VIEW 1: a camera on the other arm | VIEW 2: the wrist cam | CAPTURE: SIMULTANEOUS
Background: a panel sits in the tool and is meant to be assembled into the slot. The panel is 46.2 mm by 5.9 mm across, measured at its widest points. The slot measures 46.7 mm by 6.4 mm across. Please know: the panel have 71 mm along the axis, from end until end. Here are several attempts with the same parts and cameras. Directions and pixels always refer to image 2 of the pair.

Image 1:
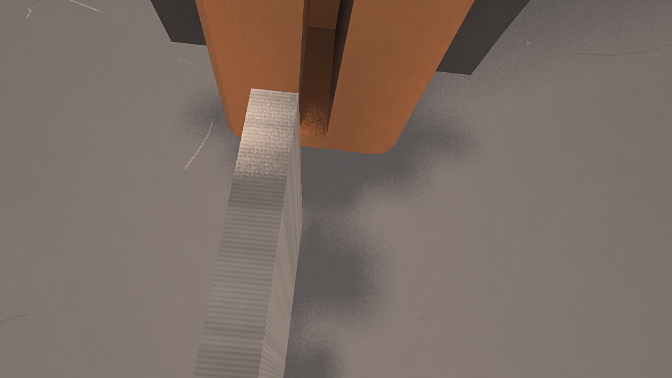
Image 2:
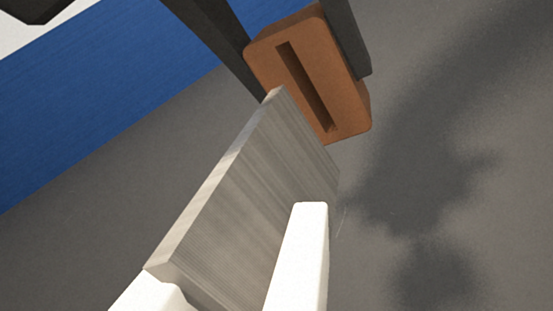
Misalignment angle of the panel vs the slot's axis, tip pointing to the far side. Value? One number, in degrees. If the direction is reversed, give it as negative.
2.6
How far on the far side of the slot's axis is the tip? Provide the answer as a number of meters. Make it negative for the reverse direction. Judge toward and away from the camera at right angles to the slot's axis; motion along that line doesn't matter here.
0.011
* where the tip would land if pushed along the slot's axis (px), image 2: [312, 114]

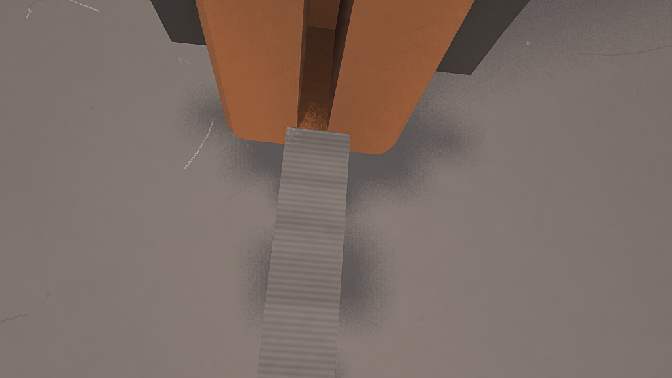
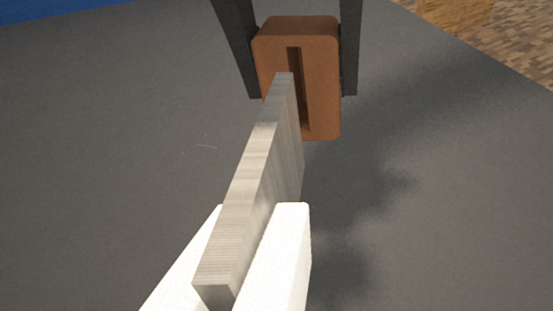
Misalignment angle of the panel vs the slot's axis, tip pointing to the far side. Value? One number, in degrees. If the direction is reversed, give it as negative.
0.0
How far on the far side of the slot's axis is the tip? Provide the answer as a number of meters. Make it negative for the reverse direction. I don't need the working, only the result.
0.000
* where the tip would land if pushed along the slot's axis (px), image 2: [299, 93]

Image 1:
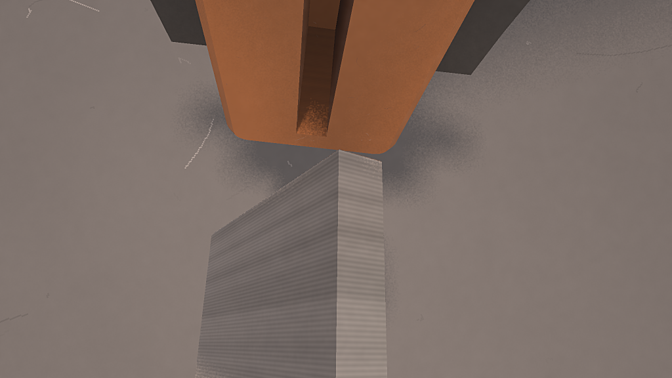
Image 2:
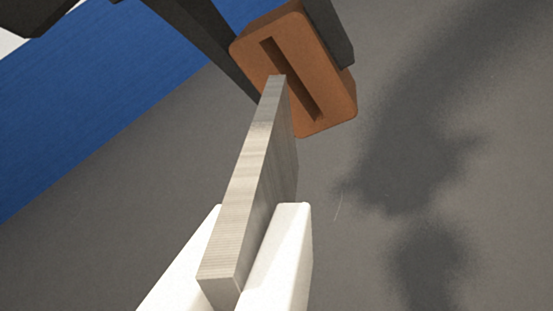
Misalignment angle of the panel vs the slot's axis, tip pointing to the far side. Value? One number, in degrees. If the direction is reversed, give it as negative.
2.3
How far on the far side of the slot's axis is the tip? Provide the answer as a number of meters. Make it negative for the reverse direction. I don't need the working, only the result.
0.007
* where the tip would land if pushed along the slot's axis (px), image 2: [293, 97]
